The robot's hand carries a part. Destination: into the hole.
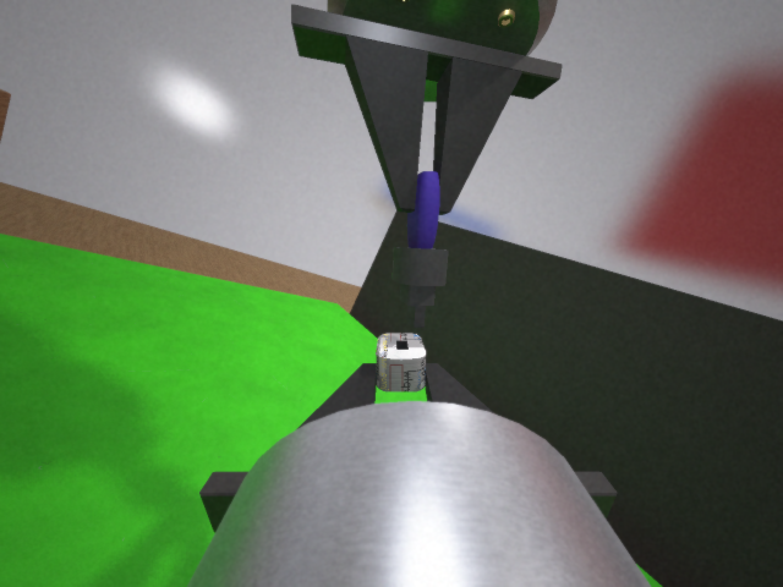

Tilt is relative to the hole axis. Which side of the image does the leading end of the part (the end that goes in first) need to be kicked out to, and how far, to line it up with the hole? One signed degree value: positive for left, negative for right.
-3°
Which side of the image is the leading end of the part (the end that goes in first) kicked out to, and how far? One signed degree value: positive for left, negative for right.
3°
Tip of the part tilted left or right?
Left
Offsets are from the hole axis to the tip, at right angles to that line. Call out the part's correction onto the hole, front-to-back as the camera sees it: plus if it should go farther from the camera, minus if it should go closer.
-3.9 mm
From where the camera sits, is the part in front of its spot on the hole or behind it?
behind
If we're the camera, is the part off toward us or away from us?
away from us
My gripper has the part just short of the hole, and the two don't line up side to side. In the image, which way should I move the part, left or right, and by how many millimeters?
Left, 5.7 mm
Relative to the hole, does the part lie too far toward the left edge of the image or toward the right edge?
It lies too far toward the right edge.
